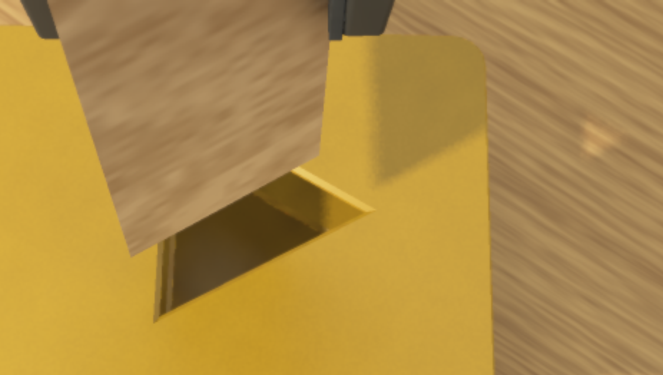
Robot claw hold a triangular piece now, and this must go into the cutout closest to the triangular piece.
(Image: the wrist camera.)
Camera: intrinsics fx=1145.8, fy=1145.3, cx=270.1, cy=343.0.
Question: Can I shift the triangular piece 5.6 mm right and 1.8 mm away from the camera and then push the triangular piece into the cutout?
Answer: Not yet. Roll the triangular piece 2.2° clockwise, as seen from its tail end. Then make that move, and guide it straight in.
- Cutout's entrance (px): x=232, y=206
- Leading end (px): x=195, y=158
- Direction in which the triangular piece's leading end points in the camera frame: [0.00, 0.28, 0.96]
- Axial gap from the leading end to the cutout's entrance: 25.9 mm
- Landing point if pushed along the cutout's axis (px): x=204, y=218
